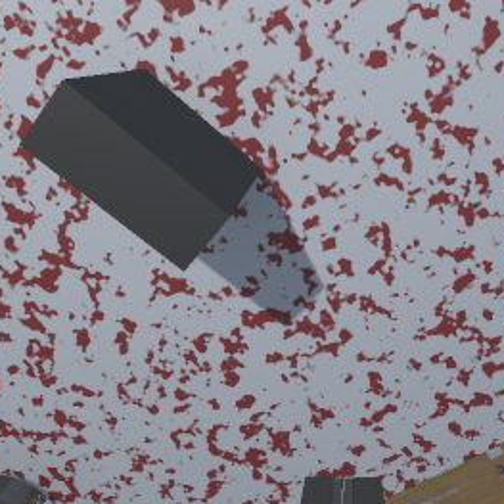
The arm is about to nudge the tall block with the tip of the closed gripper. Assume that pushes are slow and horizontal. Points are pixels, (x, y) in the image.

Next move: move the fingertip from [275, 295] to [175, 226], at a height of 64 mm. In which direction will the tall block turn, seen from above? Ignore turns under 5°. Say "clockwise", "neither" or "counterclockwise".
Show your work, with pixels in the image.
In the image, it goes mostly left.
The center of mass is at [162, 159]. Projected to the push's height, it's at [148, 168].
The push's line passes below the center of mass.
Pushing left, below the center of mass, turns it clockwise.
Answer: clockwise
